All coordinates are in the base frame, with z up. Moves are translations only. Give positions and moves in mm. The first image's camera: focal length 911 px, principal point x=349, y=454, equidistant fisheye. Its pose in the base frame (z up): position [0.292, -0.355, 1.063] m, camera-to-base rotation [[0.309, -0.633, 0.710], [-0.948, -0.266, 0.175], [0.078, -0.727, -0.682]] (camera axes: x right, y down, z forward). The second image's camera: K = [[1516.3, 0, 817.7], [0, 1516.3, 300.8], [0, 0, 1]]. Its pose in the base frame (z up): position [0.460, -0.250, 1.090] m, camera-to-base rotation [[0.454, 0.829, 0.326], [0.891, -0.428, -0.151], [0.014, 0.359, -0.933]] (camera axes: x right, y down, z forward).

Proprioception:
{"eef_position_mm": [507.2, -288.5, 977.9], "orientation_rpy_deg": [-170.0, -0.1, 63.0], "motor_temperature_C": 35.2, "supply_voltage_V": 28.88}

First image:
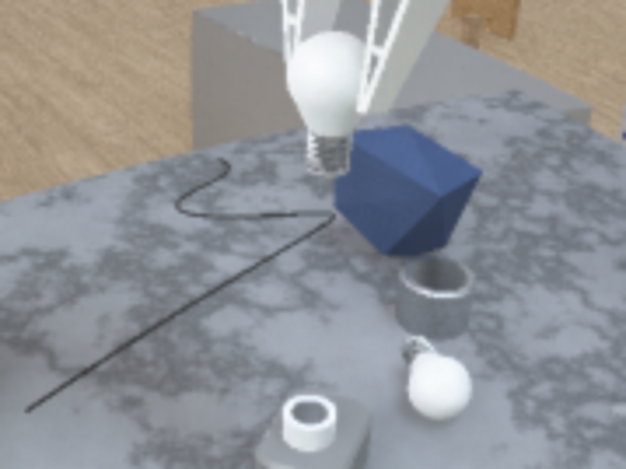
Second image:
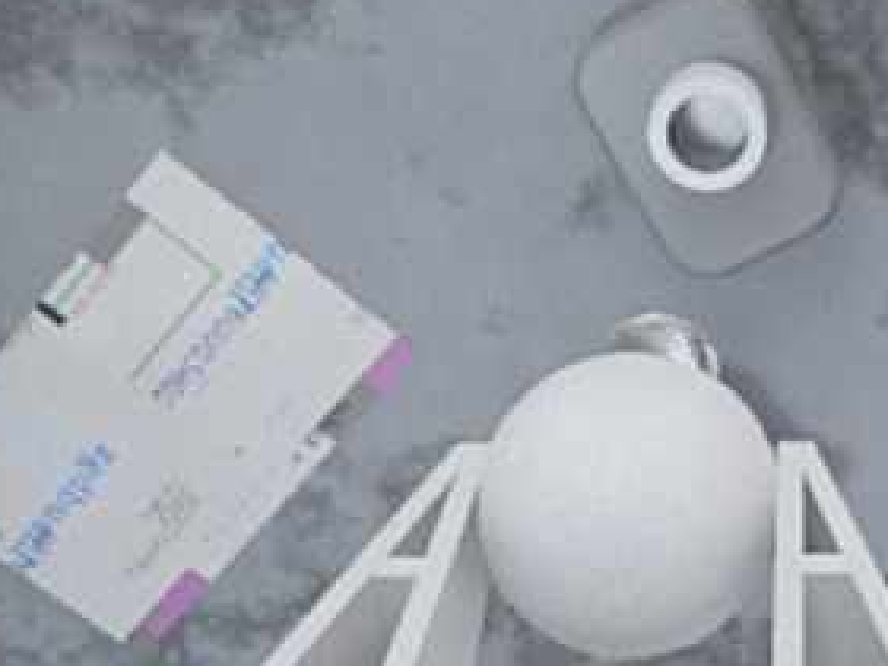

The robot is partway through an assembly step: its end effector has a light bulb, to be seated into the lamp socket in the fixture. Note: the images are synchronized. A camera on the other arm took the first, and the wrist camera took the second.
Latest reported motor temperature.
35.2 C

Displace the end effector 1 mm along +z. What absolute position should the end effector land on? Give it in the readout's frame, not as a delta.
[507.2, -288.5, 978.9]
